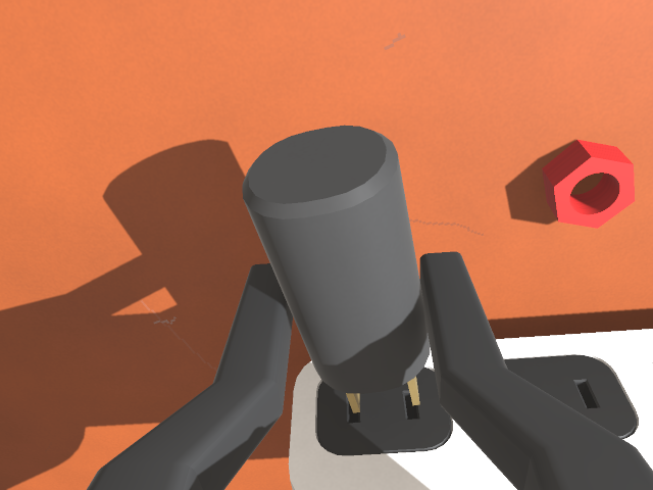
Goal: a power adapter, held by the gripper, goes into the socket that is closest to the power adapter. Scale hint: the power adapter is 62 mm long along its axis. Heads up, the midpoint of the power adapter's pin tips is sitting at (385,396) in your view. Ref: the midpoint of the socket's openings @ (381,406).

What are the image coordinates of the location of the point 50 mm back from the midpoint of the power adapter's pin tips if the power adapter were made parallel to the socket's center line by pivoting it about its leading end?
(374,196)
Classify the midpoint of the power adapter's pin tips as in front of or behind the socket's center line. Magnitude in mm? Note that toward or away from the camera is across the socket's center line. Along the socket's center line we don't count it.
0 mm
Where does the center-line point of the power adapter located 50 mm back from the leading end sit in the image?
(334,223)
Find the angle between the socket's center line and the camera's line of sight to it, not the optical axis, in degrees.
38°
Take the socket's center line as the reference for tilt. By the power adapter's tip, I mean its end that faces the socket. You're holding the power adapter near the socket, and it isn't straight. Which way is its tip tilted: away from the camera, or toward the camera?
away
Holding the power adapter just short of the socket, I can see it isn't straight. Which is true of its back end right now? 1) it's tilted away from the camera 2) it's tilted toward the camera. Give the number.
2
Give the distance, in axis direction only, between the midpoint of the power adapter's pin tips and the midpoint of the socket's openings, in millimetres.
4 mm
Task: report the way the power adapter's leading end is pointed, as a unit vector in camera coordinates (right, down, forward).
[0.22, 0.72, 0.66]
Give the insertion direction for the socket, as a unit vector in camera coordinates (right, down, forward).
[0.09, 0.81, 0.59]
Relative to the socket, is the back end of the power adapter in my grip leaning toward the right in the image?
No
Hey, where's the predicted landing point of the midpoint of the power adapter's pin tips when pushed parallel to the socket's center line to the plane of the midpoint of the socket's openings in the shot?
(386,407)
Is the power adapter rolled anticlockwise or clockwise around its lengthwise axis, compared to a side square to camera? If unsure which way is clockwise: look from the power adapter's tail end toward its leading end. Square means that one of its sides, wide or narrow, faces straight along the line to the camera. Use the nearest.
Clockwise
